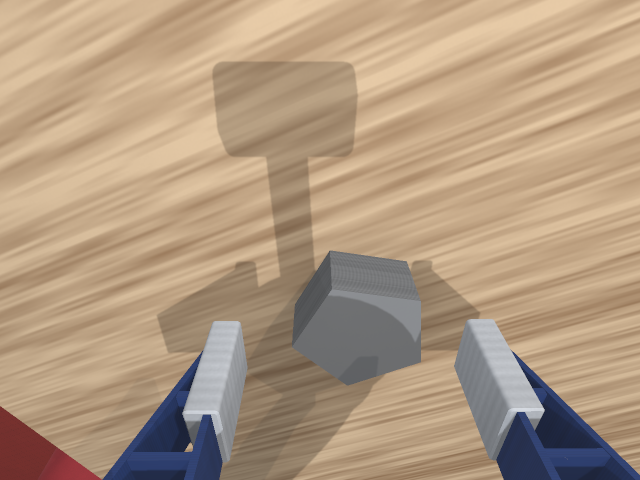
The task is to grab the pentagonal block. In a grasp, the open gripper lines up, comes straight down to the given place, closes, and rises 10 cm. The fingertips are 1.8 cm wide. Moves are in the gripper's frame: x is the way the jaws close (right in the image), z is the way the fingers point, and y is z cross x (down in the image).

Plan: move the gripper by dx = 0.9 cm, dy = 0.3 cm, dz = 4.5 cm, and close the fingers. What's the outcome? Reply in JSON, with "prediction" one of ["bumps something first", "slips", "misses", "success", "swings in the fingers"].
{"prediction": "success"}

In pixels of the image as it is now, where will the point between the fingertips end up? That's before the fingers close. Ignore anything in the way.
(364, 265)

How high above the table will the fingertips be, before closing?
0.6 cm
